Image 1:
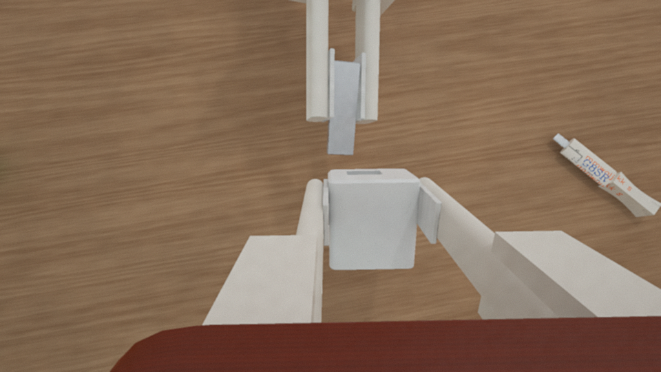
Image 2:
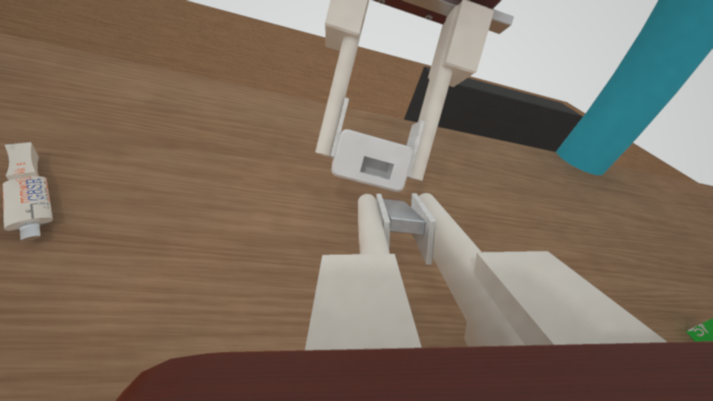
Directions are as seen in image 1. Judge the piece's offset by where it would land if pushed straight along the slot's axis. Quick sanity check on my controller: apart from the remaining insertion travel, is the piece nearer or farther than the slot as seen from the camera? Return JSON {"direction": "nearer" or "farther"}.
{"direction": "farther"}
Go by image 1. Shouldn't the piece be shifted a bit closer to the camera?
Yes
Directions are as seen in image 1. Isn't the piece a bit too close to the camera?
No
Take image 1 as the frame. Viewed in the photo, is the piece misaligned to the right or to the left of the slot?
Left
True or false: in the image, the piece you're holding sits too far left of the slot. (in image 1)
True
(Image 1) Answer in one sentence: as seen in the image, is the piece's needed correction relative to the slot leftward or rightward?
Its needed correction is rightward.
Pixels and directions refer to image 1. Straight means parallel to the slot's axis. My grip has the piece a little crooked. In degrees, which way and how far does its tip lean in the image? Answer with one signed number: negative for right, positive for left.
4°
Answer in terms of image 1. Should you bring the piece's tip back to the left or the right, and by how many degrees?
The right, 4°
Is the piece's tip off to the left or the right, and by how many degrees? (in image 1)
The left, 4°
